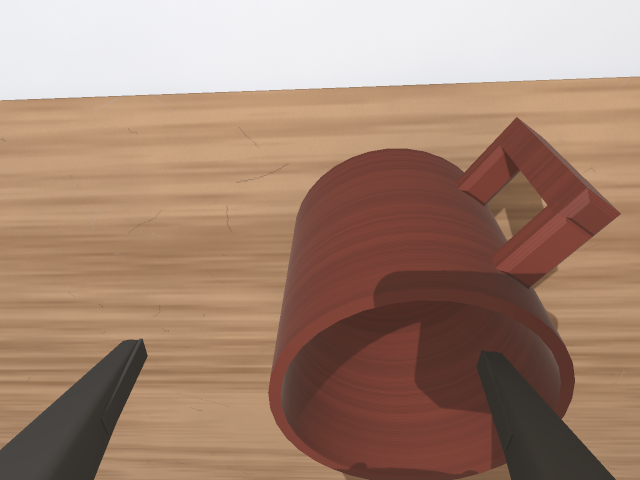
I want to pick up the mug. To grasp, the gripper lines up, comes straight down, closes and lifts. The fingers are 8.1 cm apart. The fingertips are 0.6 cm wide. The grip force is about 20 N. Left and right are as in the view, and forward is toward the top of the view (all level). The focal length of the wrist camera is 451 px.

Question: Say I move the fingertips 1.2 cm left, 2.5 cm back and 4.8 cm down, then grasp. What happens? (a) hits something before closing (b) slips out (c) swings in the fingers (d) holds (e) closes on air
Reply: d

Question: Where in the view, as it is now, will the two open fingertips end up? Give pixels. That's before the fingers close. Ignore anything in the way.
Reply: (175, 295) and (398, 302)

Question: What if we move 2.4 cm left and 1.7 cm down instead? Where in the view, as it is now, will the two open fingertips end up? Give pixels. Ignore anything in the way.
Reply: (81, 299) and (373, 308)

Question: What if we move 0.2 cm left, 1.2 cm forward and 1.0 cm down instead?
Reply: (142, 283) and (468, 293)
